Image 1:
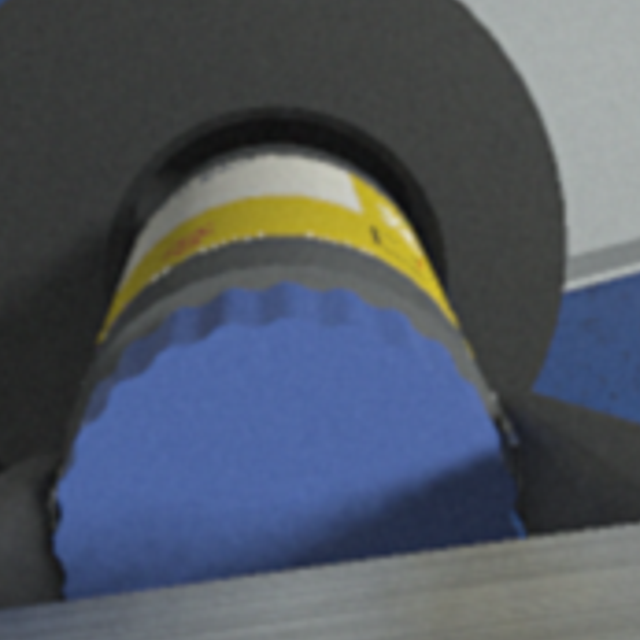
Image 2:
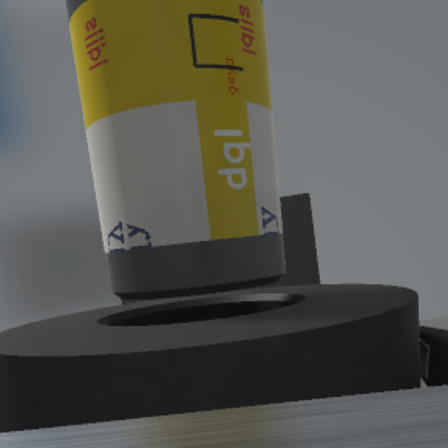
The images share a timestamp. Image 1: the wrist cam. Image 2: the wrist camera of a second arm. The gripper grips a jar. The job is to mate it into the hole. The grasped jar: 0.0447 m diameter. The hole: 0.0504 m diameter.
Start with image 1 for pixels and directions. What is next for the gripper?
It's lined up and straight, so push it straight in.
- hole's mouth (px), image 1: [277, 284]
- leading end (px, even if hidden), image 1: [277, 292]
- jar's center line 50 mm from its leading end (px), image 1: [282, 401]
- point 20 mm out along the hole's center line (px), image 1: [279, 319]
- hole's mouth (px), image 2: [201, 307]
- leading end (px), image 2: [199, 288]
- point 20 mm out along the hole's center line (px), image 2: [192, 228]
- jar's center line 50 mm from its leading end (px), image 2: [174, 78]
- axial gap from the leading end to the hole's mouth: 4.9 mm
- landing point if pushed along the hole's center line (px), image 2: [202, 307]
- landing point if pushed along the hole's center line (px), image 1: [277, 284]
